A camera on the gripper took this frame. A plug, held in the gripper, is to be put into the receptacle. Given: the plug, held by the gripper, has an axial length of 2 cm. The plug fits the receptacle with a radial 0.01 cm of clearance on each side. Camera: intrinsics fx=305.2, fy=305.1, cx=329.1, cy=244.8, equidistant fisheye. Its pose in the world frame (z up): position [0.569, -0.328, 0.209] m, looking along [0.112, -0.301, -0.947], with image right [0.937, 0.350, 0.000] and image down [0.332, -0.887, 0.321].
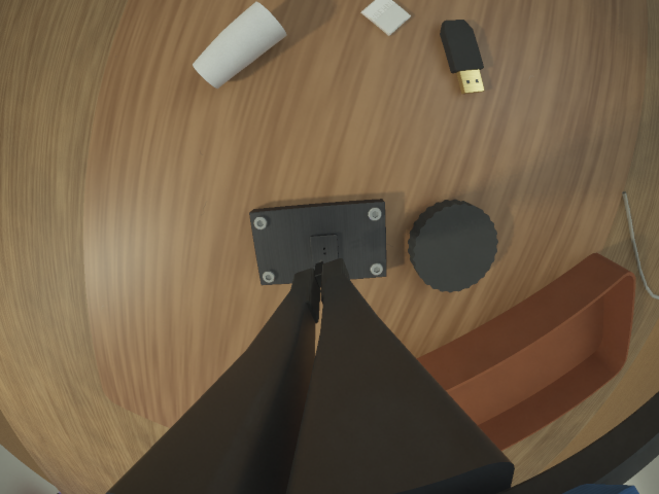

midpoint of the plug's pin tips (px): (321,263)
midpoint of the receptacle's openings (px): (324,251)
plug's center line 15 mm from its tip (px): (321,276)
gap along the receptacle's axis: 9.1 mm
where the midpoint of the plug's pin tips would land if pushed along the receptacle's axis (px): (322,256)
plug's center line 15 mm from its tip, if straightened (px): (321,276)
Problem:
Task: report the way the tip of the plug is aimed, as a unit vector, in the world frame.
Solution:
[0.00, 0.00, -1.00]
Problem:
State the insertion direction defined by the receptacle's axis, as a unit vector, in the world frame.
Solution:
[0.00, 0.00, -1.00]
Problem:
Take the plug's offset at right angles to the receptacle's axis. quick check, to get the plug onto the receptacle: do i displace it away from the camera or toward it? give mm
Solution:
toward the camera, 2.7 mm
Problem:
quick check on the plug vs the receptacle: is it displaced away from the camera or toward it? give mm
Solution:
away from the camera, 2.7 mm
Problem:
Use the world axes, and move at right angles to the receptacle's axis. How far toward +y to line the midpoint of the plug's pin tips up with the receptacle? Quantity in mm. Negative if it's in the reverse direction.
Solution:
2.8
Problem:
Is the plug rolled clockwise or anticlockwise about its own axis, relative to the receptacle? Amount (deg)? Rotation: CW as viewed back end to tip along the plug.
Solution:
Can't tell exactly from this view: probably between 4° clockwise and 35° anticlockwise. I'd look again from closer, or from another side.
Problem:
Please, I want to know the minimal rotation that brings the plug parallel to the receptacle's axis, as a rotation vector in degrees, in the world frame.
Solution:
[0, 0, 0]
